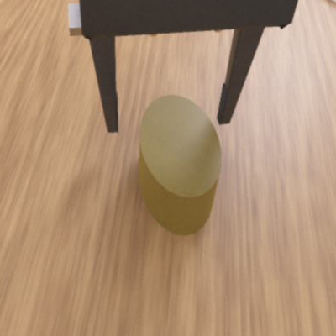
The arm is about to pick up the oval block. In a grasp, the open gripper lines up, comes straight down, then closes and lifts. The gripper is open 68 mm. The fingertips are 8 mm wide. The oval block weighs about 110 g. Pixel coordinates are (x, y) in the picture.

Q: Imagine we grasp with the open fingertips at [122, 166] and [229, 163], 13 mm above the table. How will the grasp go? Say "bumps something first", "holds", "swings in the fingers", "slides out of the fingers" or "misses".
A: holds
